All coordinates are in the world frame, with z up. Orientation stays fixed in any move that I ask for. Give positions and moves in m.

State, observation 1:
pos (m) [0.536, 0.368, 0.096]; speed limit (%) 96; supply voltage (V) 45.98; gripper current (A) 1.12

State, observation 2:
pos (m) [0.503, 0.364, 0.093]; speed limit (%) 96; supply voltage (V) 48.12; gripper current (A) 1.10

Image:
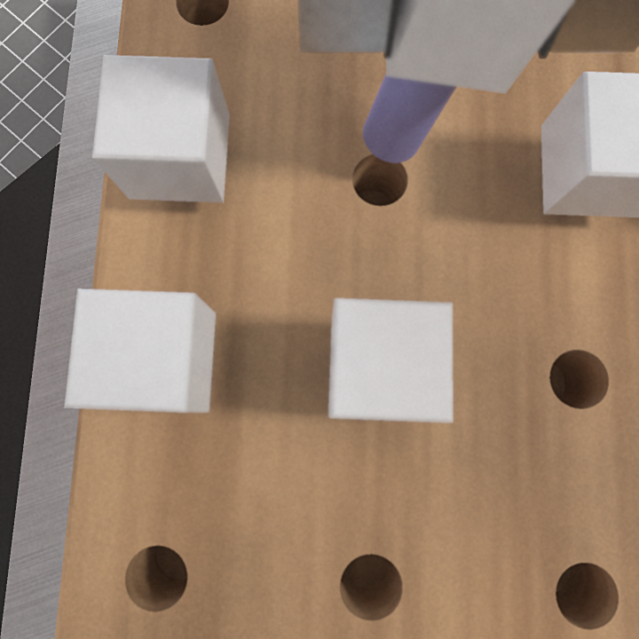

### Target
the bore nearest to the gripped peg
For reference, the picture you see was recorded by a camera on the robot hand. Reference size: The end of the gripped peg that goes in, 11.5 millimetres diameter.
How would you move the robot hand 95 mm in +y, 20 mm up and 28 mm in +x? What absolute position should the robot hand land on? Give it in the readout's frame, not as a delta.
[0.531, 0.459, 0.113]
